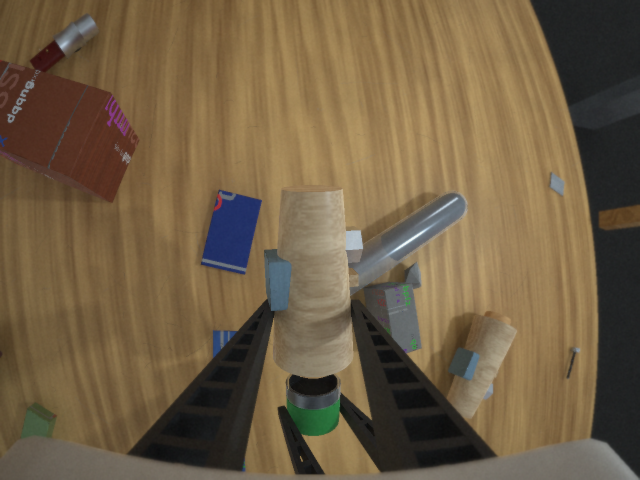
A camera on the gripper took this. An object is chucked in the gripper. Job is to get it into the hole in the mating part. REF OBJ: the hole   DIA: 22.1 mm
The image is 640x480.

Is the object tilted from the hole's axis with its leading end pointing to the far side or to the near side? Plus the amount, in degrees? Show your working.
Leading end at [313, 365]
50 mm back along its center line: [312, 257]
If it were straight, that would be at [313, 256]
The difference has a component of 1.1 px to the near side
At about 0.68 px/mm, that's 1.1 / 0.68 = 1.6 mm
Its tail end leans asin(1.6 / 50) = 2° that way, so its leading end points to the far side
Answer: 2° to the far side
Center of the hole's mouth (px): [313, 381]
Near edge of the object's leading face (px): [313, 378]
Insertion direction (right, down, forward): [-0.01, 0.98, 0.22]
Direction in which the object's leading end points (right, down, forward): [0.00, 0.97, 0.25]
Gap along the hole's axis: 8.9 mm
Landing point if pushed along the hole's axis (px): [313, 381]
